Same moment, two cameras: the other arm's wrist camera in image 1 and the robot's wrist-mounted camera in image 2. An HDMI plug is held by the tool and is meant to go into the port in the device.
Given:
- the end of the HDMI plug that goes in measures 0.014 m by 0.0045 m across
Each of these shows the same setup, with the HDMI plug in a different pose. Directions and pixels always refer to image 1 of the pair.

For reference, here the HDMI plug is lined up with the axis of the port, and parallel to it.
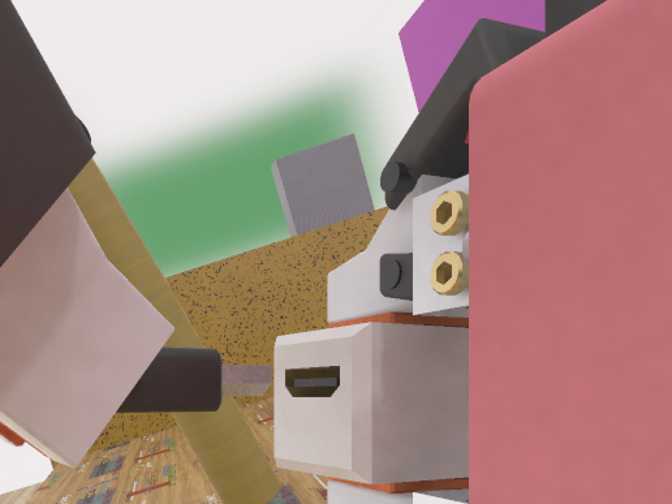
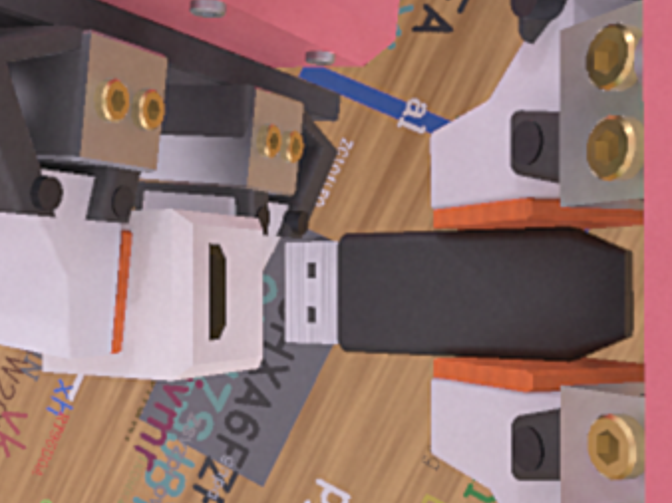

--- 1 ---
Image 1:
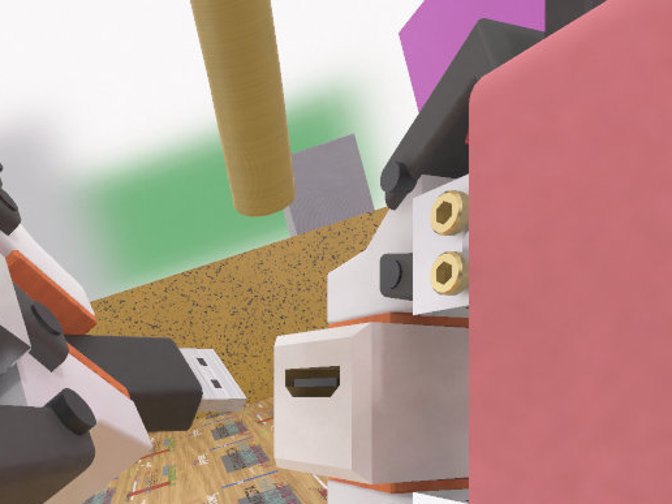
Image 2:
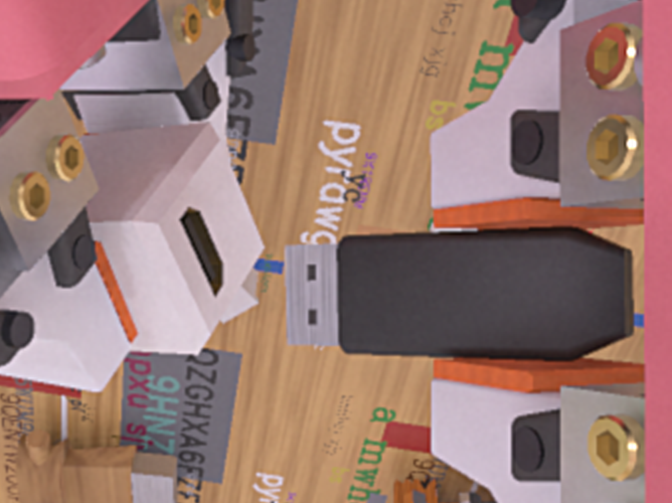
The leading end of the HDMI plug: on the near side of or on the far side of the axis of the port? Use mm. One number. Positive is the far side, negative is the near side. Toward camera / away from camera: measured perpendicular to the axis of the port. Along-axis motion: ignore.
9

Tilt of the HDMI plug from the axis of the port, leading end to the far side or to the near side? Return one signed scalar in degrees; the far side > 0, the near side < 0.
1
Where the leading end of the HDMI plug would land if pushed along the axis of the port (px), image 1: [280, 383]
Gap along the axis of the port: 11 mm

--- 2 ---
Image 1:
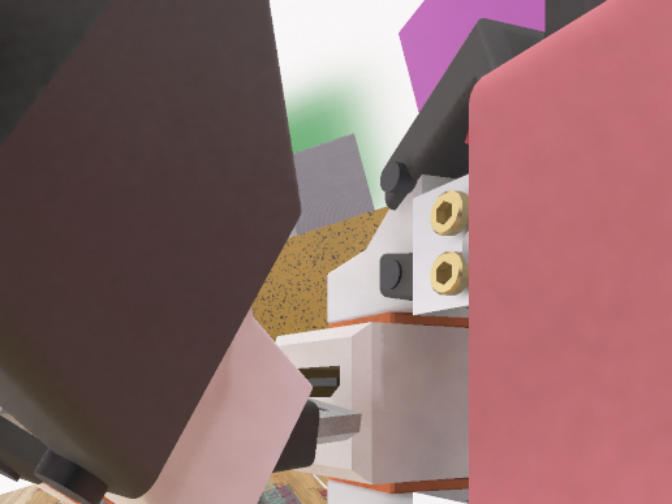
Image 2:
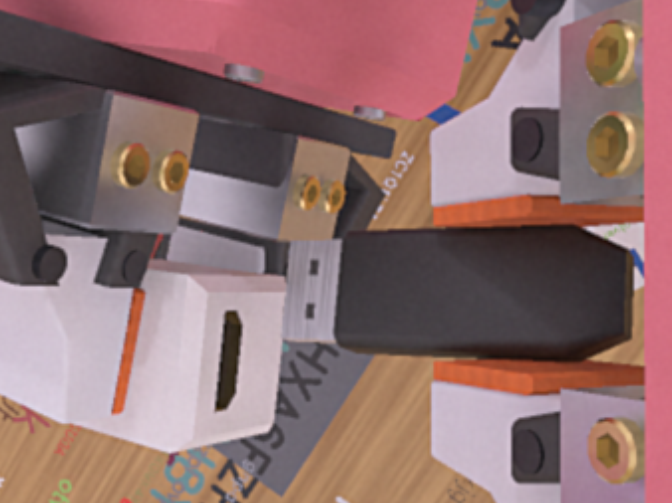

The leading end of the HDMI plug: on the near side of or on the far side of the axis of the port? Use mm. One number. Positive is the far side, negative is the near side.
-11

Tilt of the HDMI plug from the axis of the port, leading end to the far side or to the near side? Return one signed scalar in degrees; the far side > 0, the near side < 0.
7
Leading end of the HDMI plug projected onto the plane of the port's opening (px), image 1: [354, 416]
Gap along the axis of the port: 6 mm

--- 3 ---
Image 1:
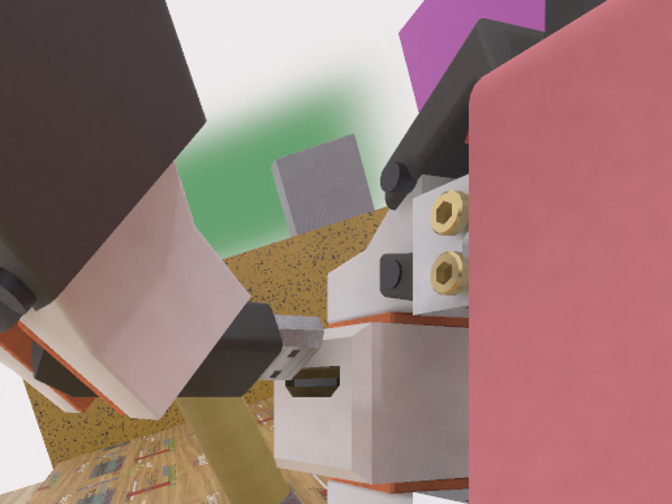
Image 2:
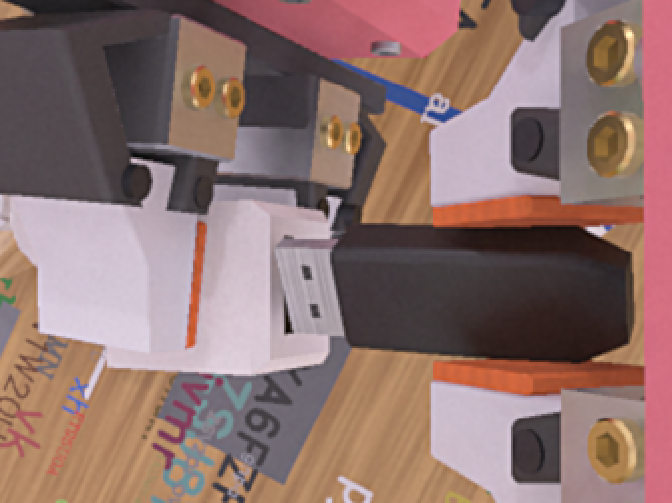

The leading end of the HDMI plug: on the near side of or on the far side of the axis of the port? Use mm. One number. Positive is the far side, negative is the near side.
0

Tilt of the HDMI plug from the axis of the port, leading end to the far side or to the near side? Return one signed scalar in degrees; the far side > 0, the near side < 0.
-2
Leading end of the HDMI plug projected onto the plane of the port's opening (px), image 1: [311, 353]
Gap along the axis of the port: 2 mm
